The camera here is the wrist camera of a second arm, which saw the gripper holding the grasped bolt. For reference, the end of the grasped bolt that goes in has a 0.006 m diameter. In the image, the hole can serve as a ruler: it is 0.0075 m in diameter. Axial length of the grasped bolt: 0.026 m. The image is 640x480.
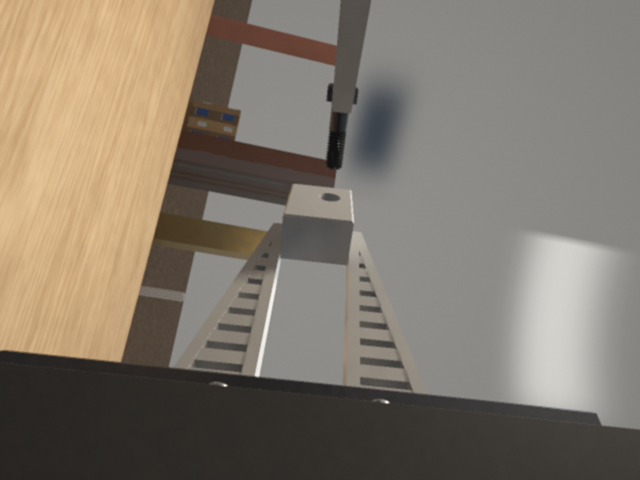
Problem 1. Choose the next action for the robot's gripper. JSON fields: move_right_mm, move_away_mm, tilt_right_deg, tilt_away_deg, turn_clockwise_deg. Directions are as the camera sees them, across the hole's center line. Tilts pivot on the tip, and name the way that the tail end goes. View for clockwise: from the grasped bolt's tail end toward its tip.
{"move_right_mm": 0.0, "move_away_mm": 0.0, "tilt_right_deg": 0, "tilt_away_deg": 0, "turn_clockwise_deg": 0}
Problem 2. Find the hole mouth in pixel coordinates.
(329, 197)
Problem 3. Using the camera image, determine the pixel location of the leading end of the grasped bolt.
(333, 167)
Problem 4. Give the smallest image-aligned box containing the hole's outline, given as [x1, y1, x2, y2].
[319, 193, 340, 201]
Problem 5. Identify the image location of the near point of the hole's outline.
(329, 201)
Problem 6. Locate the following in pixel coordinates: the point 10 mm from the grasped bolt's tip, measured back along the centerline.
(336, 137)
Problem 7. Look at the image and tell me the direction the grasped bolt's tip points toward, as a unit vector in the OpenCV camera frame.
[-0.10, 0.87, 0.48]
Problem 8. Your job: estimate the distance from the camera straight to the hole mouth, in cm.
13.4 cm
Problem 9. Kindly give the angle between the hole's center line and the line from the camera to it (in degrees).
68
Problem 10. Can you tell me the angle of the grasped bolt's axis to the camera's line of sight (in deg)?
72
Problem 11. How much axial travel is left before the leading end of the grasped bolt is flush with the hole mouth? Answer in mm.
11.0 mm
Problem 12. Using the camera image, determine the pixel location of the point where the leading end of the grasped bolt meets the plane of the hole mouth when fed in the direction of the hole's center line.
(329, 197)
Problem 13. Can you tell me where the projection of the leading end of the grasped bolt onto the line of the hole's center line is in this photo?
(333, 167)
